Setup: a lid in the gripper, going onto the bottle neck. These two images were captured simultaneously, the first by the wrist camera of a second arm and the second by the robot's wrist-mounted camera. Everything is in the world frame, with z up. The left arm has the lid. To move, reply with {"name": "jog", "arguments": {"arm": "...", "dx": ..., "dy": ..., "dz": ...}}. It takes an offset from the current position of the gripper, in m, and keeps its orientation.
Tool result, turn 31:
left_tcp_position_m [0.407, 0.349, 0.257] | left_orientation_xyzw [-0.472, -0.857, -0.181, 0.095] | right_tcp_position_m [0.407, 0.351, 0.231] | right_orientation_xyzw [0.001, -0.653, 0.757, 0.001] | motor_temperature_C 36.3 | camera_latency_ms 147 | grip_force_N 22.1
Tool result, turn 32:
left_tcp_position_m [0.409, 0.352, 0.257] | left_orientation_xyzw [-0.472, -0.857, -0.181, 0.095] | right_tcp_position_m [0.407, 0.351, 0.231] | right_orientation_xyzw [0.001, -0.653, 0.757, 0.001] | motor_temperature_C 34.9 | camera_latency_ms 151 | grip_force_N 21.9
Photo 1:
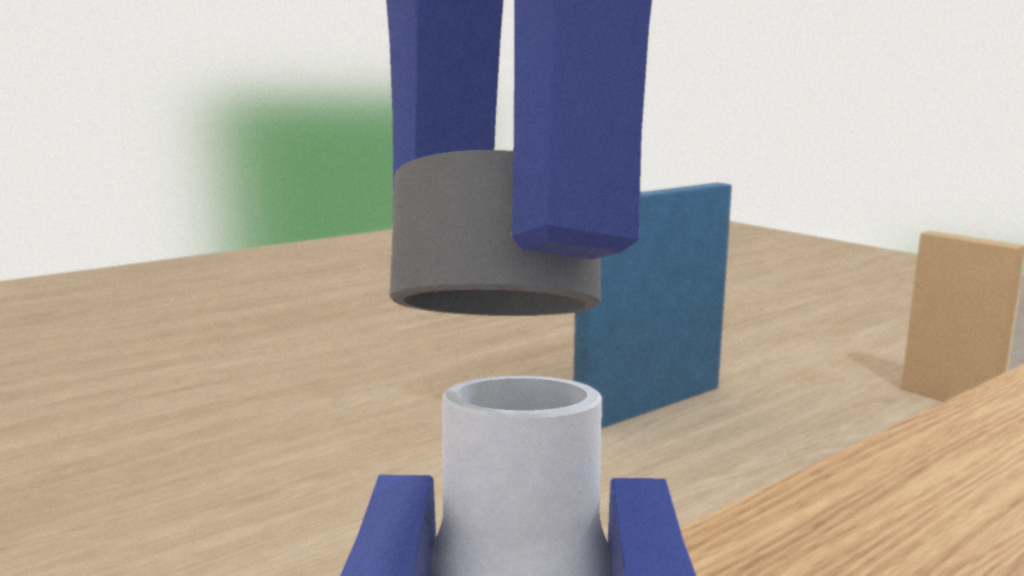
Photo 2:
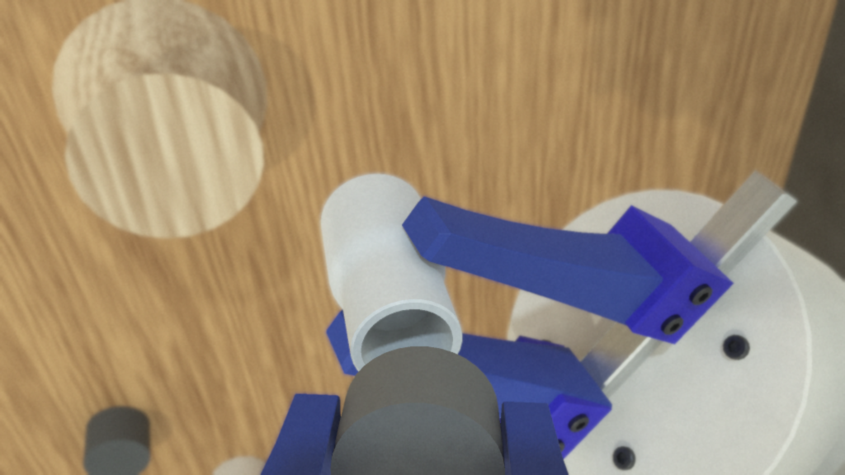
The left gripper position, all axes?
[0.409, 0.352, 0.257]
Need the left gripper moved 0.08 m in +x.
{"name": "jog", "arguments": {"arm": "left", "dx": 0.080, "dy": 0.000, "dz": 0.000}}
